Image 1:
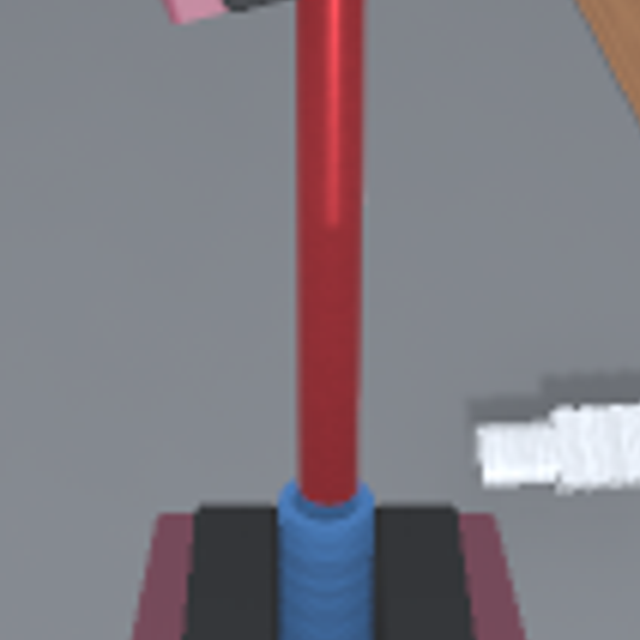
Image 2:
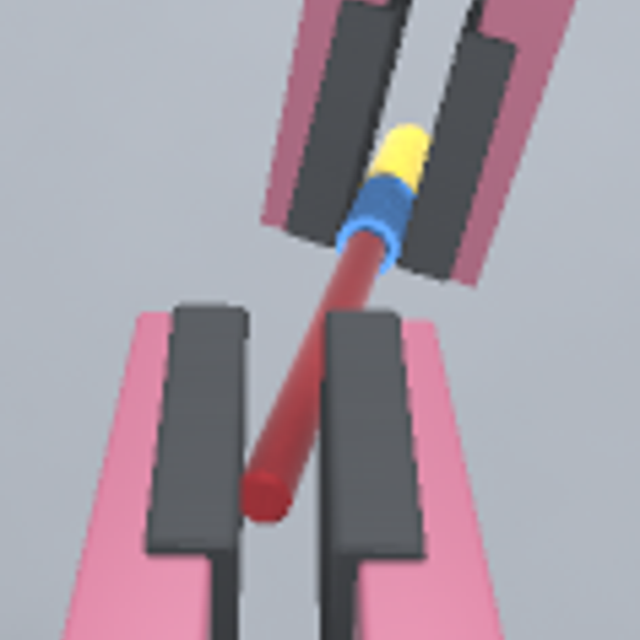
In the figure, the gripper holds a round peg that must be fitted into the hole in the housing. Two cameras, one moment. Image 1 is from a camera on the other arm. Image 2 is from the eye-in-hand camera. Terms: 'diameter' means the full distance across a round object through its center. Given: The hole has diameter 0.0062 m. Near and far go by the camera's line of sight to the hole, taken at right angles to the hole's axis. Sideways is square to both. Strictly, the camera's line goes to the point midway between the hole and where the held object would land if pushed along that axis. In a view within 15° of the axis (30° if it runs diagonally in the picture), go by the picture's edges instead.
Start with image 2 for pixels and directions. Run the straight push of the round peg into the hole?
Yes. It's lined up and straight, so push it straight in.
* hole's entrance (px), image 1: (326, 500)
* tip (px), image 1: (328, 490)
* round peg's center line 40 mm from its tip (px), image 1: (330, 95)
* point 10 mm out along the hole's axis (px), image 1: (327, 410)
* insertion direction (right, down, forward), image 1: [0.00, 0.89, 0.46]
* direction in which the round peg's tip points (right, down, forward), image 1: [0.00, 0.89, 0.46]
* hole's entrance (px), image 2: (367, 247)
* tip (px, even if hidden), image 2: (365, 249)
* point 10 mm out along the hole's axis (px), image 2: (357, 272)
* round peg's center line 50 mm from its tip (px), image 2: (302, 402)
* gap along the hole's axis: 1 mm
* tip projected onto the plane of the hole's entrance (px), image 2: (366, 246)
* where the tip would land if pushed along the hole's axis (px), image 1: (328, 500)
